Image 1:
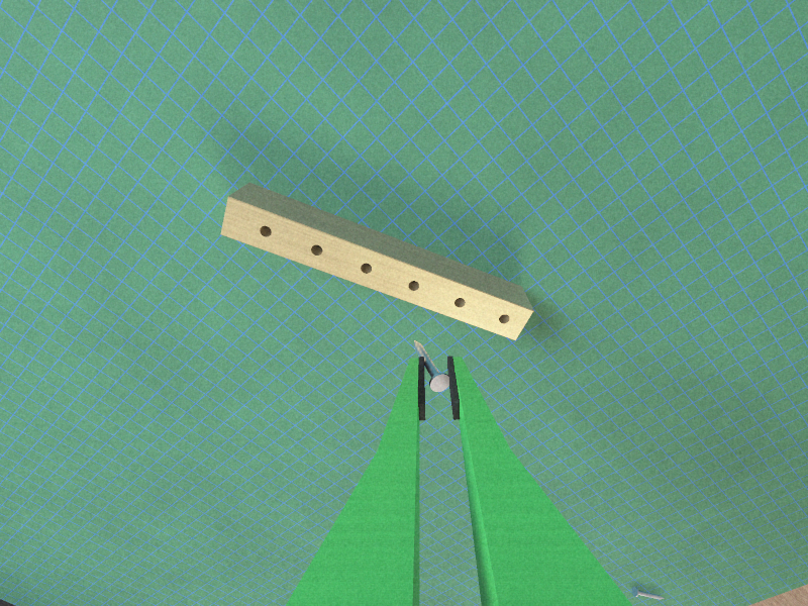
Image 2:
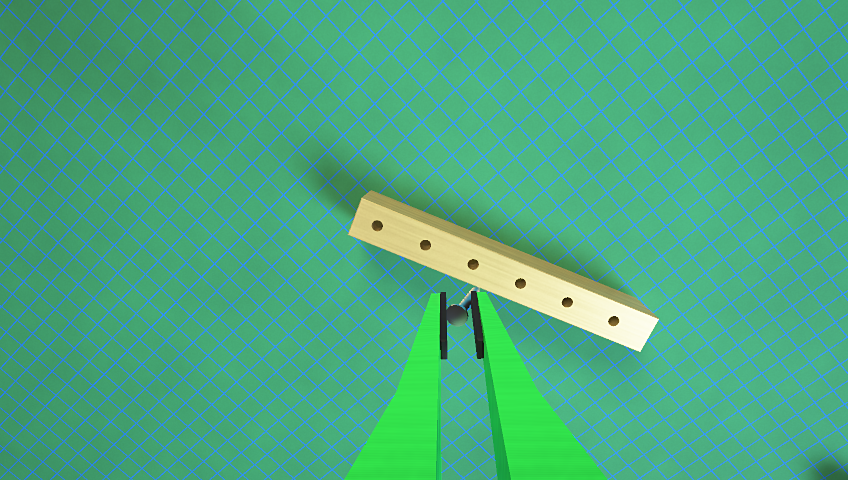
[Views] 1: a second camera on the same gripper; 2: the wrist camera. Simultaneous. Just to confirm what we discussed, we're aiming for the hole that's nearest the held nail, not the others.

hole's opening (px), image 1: (413, 285)
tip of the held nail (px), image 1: (414, 340)
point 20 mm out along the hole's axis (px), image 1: (413, 307)
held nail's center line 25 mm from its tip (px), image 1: (438, 380)
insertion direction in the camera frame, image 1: [0.03, -0.47, 0.88]
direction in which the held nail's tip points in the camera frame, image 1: [-0.29, -0.44, 0.85]
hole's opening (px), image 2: (473, 264)
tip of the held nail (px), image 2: (478, 287)
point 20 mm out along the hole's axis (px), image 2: (476, 279)
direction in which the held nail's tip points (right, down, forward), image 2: [0.36, -0.22, 0.91]
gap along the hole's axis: 39.5 mm
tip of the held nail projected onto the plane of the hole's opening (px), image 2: (472, 256)
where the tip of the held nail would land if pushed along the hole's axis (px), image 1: (414, 292)

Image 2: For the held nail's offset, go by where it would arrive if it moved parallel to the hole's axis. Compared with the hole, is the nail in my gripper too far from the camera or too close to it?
It's too close to the camera.

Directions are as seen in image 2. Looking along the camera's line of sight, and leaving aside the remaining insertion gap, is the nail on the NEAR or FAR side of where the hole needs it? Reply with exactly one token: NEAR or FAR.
NEAR

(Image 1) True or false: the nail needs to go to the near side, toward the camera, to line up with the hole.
True
